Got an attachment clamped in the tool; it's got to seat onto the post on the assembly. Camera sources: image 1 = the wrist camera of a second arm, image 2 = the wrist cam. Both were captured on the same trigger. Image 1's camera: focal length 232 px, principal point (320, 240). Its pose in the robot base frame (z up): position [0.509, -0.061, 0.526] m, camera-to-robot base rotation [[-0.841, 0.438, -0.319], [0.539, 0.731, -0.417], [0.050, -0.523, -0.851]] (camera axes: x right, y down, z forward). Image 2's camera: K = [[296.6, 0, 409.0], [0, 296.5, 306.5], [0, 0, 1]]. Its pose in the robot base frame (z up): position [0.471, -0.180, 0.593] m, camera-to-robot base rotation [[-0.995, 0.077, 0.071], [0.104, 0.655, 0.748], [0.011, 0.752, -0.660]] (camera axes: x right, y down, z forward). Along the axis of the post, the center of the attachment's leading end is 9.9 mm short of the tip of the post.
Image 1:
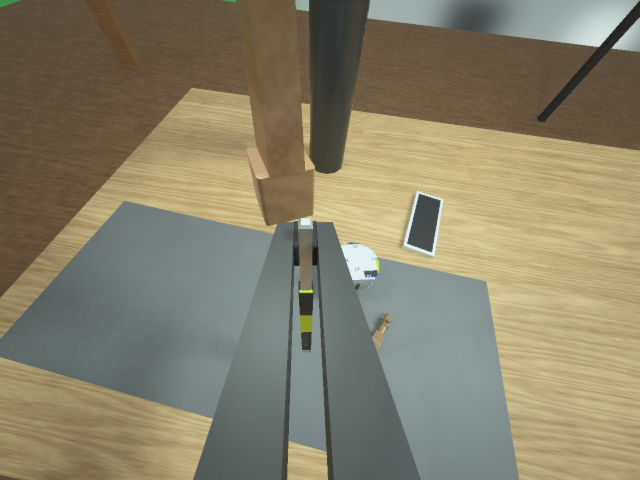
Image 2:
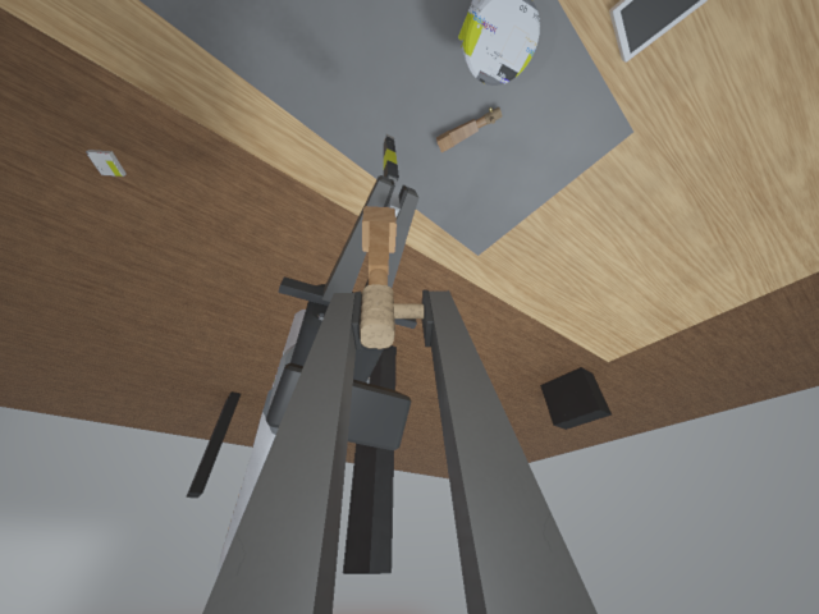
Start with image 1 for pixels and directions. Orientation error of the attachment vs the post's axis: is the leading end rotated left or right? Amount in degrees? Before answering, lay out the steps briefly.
Leading end at (284, 205)
30 mm back along its center line: (273, 94)
If it were straight, that would be at (273, 94)
The difference has a component of 0.0 px left
At about 4.99 px/mm, that's 0.0 / 4.99 = 0.0 mm
Its rear end leans asin(0.0 / 30) = 0° that way
=> 0°
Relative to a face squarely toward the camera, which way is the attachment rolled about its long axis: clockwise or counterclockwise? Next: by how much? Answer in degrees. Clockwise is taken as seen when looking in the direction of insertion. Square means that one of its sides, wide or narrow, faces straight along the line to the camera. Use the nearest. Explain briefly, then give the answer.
Across its leading end, its midline runs from (260, 210) to (306, 200)
Square to the camera, that would run from (260, 207) to (307, 203)
So it's rolled about 12° counterclockwise
=> counterclockwise, 12°
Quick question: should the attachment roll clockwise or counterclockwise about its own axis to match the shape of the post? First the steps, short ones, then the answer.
Across its leading end, its midline runs from (260, 210) to (306, 200)
Matched to the post, that would run from (260, 205) to (307, 205)
So it's rolled about 19° counterclockwise
=> clockwise
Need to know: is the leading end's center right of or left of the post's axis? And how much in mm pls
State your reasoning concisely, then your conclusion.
Leading end at (284, 205), post at (305, 221)
Gap along the axis ≈ 9.9 mm
Pushed straight on, it lands at (286, 227)
Its miss has a component of 19.2 px left
Scale that way ≈ 2.96 px/mm
Offset = 19.2 / 2.96 = 6.5 mm
=> left, 6.5 mm
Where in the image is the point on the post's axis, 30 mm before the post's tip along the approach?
(304, 136)
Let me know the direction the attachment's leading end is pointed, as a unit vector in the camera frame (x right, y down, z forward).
[-0.04, 0.64, 0.77]
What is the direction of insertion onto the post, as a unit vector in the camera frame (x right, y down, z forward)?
[-0.04, 0.64, 0.77]
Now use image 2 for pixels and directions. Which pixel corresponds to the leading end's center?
(379, 221)
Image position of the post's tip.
(393, 212)
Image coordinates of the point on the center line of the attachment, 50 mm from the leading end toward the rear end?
(378, 285)
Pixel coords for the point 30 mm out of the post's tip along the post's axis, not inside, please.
(395, 242)
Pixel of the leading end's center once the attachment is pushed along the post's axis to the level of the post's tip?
(379, 212)
